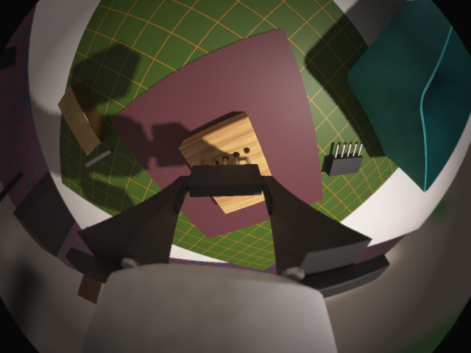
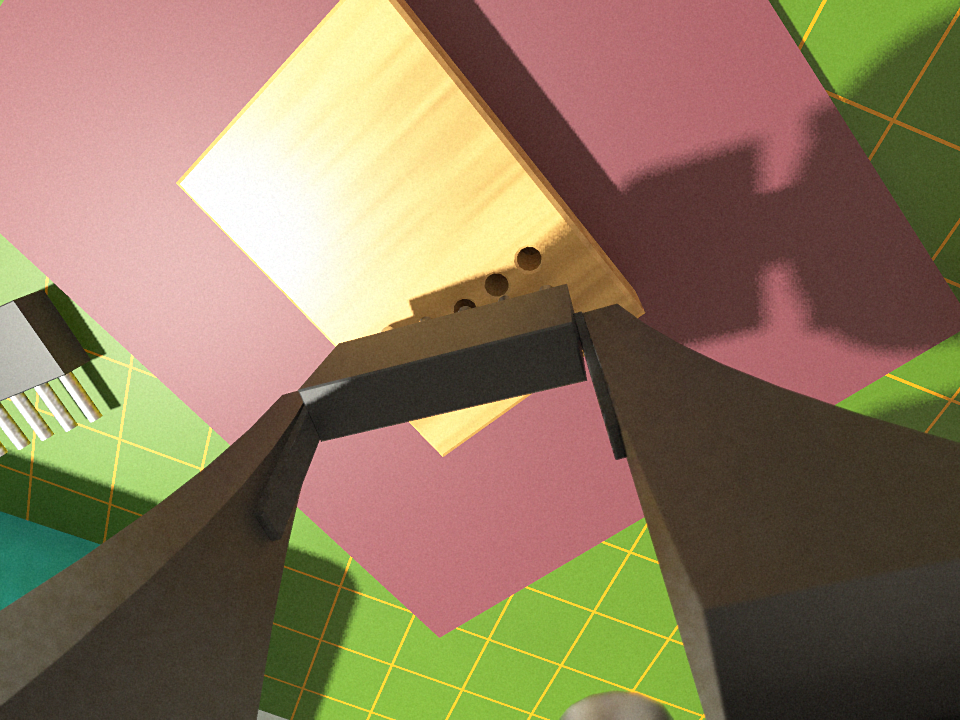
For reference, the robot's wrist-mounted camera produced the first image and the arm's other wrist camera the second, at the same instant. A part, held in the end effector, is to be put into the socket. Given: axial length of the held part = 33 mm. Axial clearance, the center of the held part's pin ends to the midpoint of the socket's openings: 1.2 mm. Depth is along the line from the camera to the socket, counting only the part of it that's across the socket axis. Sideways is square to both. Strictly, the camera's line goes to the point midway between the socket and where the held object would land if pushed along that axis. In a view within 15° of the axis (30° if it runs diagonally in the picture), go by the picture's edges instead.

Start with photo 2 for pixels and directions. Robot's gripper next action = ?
Roll the part 24° counterclockwise, as seen from its back end. Then slide it straight in.
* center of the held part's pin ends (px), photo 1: (225, 159)
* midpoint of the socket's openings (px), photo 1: (225, 159)
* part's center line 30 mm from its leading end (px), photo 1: (225, 187)
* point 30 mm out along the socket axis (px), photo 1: (226, 185)
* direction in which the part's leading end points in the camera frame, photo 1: [-0.05, -0.59, 0.80]
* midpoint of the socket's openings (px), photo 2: (465, 310)
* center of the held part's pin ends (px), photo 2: (465, 313)
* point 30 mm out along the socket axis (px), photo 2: (440, 374)
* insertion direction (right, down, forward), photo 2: [0.09, -0.38, 0.92]
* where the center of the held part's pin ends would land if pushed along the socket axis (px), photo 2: (466, 311)
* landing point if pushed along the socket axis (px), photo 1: (225, 158)
